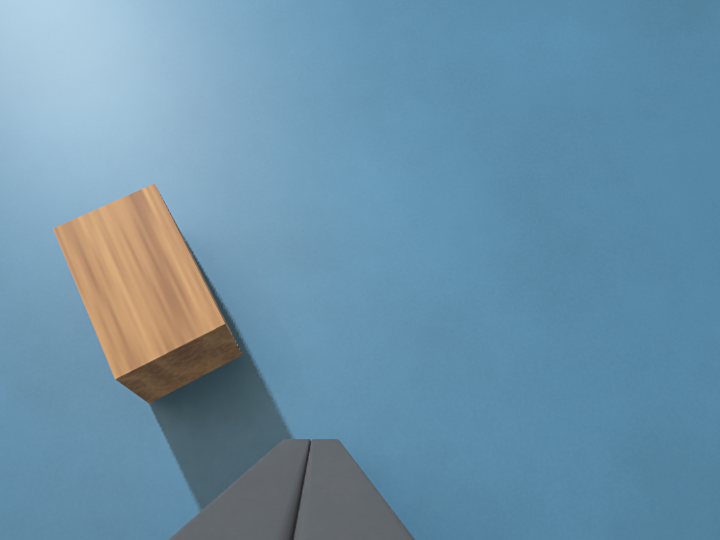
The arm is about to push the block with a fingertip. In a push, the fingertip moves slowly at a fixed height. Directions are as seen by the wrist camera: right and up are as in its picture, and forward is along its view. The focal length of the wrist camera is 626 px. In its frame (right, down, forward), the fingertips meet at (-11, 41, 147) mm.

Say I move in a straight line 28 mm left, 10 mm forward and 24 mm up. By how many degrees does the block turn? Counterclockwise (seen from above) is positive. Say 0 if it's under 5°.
0
